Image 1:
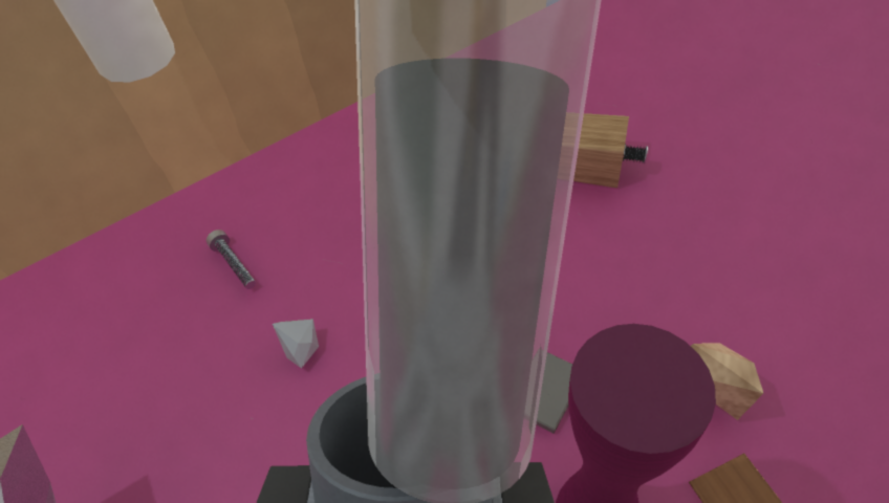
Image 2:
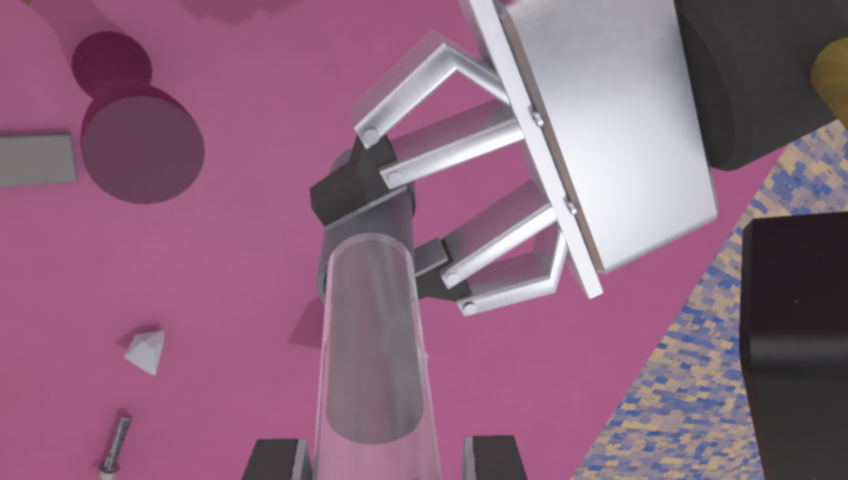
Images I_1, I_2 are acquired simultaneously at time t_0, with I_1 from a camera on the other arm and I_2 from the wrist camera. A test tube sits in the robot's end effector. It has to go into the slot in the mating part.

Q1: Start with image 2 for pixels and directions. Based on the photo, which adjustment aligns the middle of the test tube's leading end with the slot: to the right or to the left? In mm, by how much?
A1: Left, 1.0 mm

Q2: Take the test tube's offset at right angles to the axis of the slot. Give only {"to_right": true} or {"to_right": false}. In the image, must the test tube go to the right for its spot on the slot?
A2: {"to_right": false}

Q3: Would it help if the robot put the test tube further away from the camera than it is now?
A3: Yes

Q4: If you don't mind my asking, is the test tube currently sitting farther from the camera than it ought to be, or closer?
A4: closer

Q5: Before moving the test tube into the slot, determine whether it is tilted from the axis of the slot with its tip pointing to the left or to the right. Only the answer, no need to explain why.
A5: Left

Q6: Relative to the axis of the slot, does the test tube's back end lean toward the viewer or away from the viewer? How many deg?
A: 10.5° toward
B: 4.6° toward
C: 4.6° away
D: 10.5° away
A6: B

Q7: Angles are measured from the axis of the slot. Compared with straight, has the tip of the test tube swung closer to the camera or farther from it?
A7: farther
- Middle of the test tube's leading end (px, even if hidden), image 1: (450, 440)
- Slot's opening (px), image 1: (401, 425)
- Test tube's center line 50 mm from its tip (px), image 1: (469, 110)
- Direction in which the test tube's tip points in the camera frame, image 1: [-0.03, 0.87, 0.50]
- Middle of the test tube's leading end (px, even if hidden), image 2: (370, 267)
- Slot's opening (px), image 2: (366, 287)
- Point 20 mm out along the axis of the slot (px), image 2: (363, 336)
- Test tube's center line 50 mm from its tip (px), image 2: (374, 400)
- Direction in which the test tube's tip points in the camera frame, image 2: [-0.08, -0.53, 0.85]
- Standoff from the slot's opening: 2.0 mm
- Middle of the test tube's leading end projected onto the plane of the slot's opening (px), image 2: (371, 262)
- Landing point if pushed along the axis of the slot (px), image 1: (450, 450)

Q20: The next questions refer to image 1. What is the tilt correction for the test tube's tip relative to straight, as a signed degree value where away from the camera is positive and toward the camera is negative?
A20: -4.5°

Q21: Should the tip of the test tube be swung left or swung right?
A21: It should be swung right.

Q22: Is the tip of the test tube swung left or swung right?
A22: It's swung left.
